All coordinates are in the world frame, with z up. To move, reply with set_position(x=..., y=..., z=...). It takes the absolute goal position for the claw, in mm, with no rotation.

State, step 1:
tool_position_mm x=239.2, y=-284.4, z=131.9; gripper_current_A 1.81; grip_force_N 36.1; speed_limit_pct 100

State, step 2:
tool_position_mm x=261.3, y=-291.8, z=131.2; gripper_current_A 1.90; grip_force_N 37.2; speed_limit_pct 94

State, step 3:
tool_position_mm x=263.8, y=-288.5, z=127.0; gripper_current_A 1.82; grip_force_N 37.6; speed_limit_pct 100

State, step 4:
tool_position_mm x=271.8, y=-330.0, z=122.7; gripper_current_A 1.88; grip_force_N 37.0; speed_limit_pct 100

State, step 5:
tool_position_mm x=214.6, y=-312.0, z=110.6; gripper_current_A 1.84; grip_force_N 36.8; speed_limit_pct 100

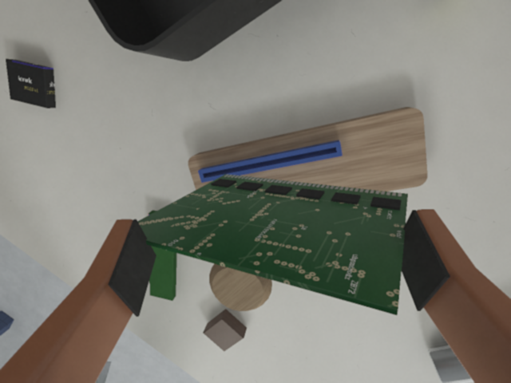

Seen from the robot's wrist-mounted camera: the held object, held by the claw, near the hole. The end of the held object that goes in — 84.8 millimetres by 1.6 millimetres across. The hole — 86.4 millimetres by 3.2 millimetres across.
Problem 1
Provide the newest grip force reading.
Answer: 36.8 N
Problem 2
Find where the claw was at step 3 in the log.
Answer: x=263.8, y=-288.5, z=127.0
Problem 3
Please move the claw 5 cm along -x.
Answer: set_position(x=164.6, y=-312.0, z=110.6)
